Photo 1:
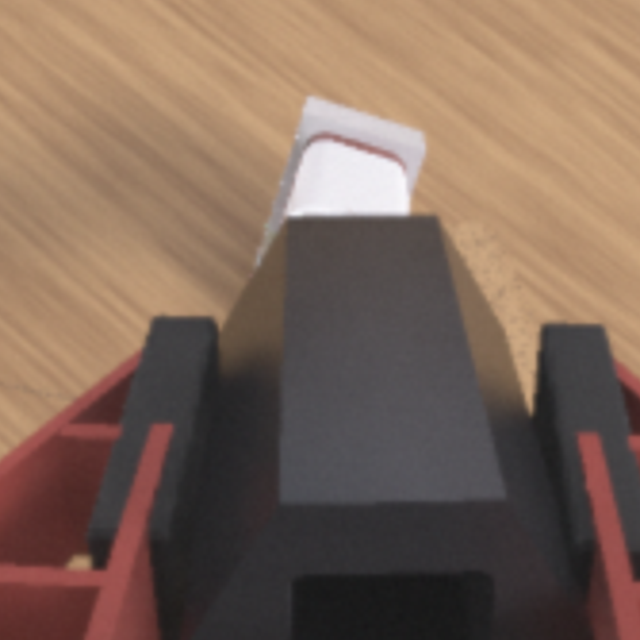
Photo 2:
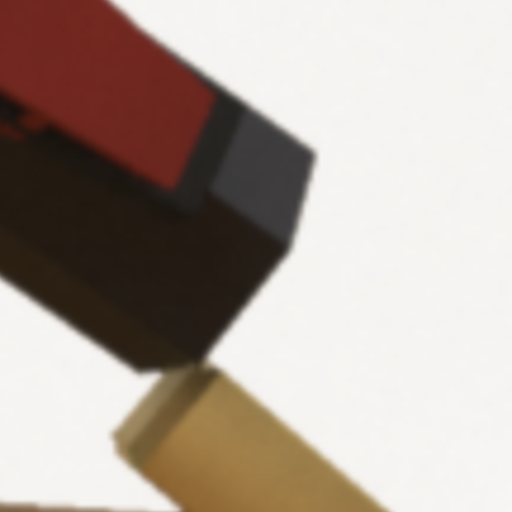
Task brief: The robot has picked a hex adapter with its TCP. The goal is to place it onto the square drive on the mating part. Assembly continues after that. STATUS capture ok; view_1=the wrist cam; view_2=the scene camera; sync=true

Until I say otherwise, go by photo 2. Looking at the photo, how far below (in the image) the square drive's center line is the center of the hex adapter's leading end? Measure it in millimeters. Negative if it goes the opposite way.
-14.2
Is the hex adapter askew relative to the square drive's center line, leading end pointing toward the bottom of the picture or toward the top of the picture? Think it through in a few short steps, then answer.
Leading end at [230, 267]
10 mm back along its center line: [146, 208]
If it were straight, that would be at [150, 199]
The difference has a component of 9.9 px toward the bottom of the picture
At about 10.68 px/mm, that's 9.9 / 10.68 = 0.9 mm
Its back end leans asin(0.9 / 10) = 5° that way, so its leading end points toward the top of the picture
Final answer: Up
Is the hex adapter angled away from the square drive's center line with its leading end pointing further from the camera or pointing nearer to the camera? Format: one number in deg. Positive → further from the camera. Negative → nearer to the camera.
5
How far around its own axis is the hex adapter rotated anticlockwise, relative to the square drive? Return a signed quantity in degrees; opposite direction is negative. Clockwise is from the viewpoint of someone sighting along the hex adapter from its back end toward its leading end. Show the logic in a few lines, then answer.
Across its leading end, its midline runs from [172, 372] to [288, 163]
Matched to the square drive, that would run from [159, 371] to [302, 162]
So it's rolled about 18° anticlockwise
Final answer: 18
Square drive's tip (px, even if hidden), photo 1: [322, 450]
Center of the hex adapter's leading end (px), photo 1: [361, 329]
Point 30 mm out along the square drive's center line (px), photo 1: [308, 606]
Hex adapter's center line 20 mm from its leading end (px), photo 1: [371, 437]
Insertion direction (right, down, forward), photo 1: [0.02, -0.35, 0.94]
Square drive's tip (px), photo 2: [152, 399]
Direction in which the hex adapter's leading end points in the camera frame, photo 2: [0.82, 0.56, 0.13]
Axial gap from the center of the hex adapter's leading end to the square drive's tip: 2.3 mm
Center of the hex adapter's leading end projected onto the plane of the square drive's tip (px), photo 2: [249, 282]
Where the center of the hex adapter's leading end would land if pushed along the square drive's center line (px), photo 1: [361, 321]
